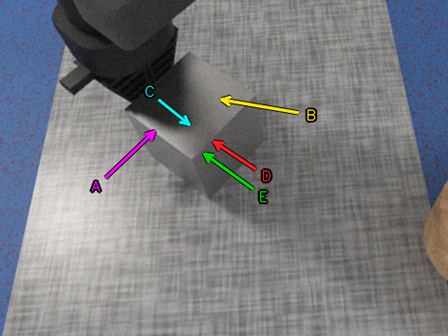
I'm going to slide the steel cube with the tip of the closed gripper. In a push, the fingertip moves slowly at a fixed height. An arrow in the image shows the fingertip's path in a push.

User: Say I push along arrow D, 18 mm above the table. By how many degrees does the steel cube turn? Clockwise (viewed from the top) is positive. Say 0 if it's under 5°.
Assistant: 0
